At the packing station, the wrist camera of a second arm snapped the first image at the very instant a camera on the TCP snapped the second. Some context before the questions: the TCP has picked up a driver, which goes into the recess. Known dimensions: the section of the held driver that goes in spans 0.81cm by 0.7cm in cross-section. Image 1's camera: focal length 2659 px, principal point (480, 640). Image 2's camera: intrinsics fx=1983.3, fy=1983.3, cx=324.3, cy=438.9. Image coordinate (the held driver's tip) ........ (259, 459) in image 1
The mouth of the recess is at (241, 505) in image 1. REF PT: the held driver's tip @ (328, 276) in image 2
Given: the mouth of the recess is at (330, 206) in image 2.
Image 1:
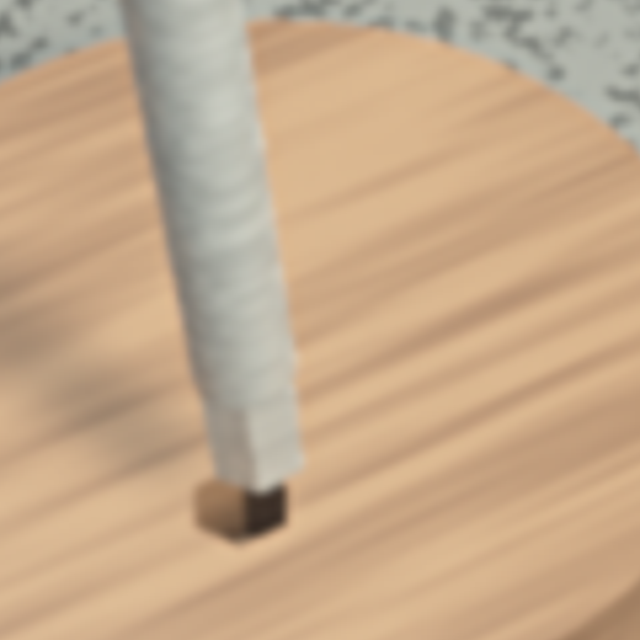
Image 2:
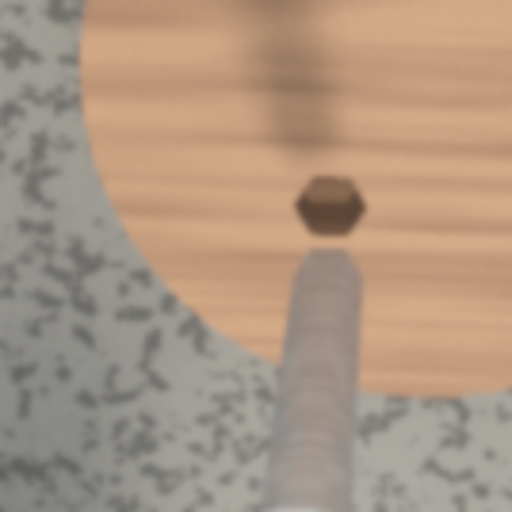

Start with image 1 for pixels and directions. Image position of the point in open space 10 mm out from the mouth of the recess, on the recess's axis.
(236, 427)
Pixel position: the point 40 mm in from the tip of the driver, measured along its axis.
(190, 60)
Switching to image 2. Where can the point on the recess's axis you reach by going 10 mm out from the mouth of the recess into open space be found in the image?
(331, 243)
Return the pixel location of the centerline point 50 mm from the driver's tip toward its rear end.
(309, 475)
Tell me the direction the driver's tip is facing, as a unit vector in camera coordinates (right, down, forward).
[0.04, -0.44, 0.90]
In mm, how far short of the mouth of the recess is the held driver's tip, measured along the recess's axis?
10 mm
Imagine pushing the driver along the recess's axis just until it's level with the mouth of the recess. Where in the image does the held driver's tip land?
(327, 237)
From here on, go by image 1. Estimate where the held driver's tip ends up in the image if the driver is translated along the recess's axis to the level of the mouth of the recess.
(263, 539)
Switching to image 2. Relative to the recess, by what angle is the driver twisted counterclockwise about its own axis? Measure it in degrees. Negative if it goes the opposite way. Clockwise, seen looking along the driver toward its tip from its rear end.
+2.3
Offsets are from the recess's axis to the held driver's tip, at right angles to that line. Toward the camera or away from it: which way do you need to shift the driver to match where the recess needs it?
Toward
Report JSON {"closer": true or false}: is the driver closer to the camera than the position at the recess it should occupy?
{"closer": false}
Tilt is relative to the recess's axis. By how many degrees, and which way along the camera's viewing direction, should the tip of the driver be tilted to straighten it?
4.9° toward the camera
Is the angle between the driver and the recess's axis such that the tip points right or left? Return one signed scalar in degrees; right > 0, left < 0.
+2.6
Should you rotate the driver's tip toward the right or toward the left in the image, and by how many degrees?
Toward the left, 2.6°
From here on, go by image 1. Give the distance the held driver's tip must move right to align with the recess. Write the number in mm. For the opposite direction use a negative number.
-2
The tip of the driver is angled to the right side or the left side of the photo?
It is angled to the right side.
